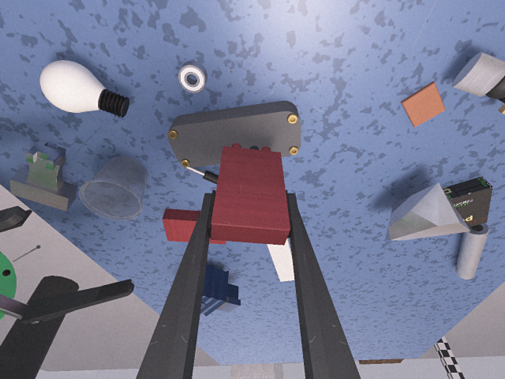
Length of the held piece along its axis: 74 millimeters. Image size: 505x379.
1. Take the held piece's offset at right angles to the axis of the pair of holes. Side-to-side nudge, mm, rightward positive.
-7.8 mm

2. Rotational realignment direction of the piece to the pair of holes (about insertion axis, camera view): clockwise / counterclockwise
counterclockwise

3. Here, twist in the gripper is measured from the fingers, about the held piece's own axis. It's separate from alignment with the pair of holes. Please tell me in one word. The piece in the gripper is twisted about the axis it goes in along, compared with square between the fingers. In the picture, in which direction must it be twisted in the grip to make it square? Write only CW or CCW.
CCW

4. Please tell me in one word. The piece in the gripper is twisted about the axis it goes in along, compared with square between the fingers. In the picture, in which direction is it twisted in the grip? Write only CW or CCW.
CW

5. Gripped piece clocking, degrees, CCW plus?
-7.2°

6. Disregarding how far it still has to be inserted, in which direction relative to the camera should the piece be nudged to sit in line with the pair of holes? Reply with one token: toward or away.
away

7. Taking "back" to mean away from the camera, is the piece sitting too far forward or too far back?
too far forward
